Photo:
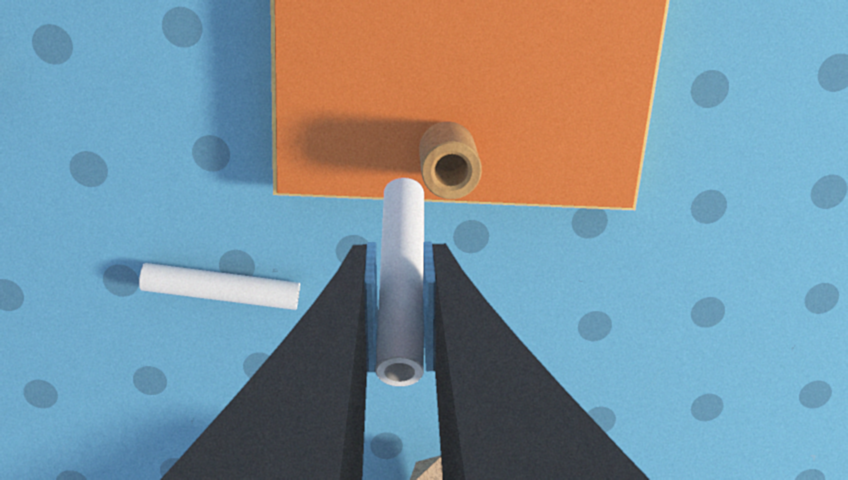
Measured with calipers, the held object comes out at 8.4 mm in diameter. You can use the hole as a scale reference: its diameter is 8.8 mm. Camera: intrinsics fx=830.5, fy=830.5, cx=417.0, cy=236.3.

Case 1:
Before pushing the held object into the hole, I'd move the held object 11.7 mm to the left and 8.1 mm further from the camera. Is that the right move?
Not yet. That move goes the wrong way. Swing the held object's tail end 4.0 deg to the right and 21.2 deg nearer to the camera, pivoting on its tip. Shift the held object 11.7 mm to the right and 8.1 mm further from the camera. Then guide it straight in.
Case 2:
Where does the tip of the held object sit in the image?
[403, 193]
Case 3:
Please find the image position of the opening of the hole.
[451, 171]
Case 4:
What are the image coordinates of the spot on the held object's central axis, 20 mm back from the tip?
[402, 259]
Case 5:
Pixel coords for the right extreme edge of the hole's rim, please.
[468, 169]
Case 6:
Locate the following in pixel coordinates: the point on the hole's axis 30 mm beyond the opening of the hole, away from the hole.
[460, 212]
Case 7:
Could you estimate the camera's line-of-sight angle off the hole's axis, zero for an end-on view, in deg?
18.2
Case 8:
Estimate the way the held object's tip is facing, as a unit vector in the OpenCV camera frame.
[0.00, -0.69, 0.72]
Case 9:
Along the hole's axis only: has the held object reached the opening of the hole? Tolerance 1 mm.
No
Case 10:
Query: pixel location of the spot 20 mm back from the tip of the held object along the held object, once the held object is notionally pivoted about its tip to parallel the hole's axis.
[404, 227]
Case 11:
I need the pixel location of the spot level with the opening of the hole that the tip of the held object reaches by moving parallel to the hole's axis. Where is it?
[402, 146]
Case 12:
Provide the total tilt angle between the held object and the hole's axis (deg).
21.5
